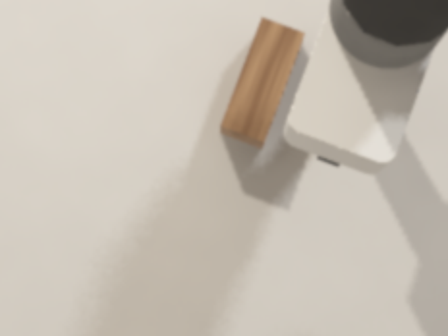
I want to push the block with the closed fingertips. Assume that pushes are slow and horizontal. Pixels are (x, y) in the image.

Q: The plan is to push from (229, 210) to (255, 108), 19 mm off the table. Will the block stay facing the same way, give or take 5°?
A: Yes.
